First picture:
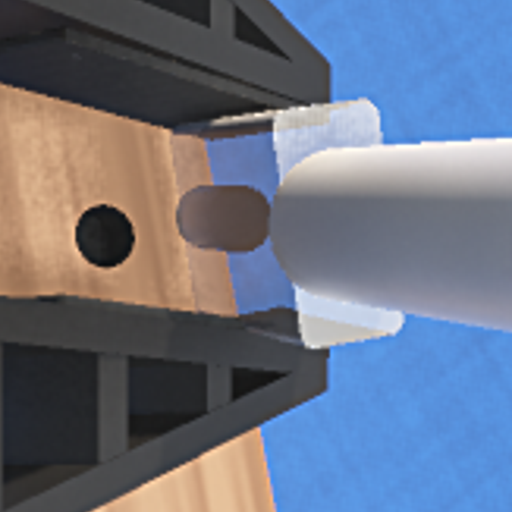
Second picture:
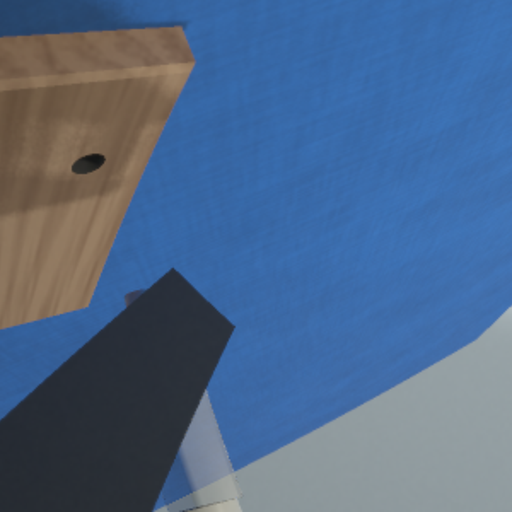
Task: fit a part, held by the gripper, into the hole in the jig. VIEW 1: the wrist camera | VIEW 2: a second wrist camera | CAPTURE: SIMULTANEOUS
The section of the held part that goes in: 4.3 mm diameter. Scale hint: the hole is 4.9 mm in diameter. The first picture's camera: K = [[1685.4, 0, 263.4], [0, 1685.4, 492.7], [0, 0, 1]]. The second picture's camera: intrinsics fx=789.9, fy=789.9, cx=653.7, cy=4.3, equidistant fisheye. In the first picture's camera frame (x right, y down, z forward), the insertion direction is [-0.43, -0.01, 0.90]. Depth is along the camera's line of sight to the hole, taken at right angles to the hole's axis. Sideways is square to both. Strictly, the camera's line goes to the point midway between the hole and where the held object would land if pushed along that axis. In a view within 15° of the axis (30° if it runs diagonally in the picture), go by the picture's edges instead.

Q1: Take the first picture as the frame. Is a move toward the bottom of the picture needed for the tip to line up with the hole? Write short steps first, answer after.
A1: Tip at (205, 217), hole at (105, 236)
Gap along the axis ≈ 17.8 mm
Pushed straight in, it lands at (112, 248)
Its miss has a component of 14.1 px toward the bottom of the picture
Scale that way ≈ 13.14 px/mm
Offset = 14.1 / 13.14 = 1.1 mm
So: no
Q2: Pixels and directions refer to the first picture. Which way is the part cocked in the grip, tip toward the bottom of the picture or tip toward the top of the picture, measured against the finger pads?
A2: up
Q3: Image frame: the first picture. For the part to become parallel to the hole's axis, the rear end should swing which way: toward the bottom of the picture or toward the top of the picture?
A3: up
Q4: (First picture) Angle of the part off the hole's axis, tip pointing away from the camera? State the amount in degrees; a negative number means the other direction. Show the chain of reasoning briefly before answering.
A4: Tip at (205, 217)
30 mm back along its center line: (367, 226)
If it were straight, that would be at (439, 137)
The difference has a component of 89.0 px nearer to the camera
At about 16.68 px/mm, that's 89.0 / 16.68 = 5.3 mm
Its rear end leans asin(5.3 / 30) = 10° that way, so its tip points further from the camera
So: 10
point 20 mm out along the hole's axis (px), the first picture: (210, 198)
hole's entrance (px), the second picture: (88, 164)
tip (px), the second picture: (140, 293)
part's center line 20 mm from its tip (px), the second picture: (187, 457)
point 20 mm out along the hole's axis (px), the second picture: (146, 307)
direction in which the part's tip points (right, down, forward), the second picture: [-0.41, -0.83, 0.37]
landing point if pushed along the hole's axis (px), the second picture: (89, 167)
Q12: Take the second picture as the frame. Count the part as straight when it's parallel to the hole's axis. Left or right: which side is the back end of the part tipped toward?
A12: Left
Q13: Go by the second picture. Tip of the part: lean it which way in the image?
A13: Left
